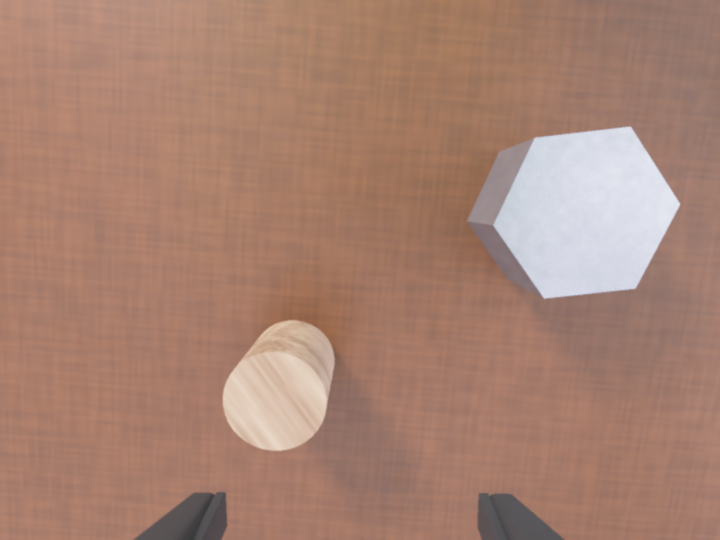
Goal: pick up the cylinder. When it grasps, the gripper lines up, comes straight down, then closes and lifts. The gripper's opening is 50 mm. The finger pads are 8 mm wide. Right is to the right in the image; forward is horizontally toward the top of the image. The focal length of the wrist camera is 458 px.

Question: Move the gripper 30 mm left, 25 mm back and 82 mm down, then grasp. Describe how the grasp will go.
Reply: It slips out as the fingers close.
